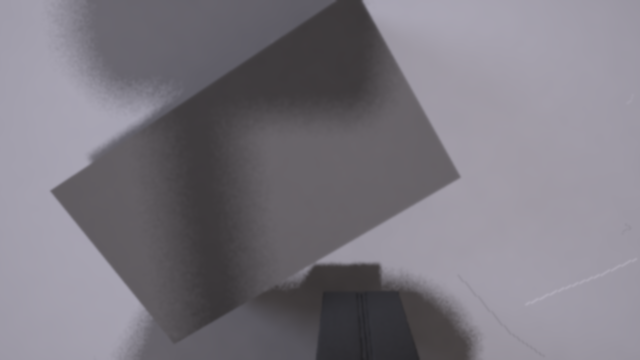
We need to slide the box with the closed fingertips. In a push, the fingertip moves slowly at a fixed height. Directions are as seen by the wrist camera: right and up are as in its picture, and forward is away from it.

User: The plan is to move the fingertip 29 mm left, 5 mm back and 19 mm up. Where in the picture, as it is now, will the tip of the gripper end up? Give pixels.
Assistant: [234, 233]

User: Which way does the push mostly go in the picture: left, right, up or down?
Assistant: left

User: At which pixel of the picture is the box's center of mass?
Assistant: [263, 170]

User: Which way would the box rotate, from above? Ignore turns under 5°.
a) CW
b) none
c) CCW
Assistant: a
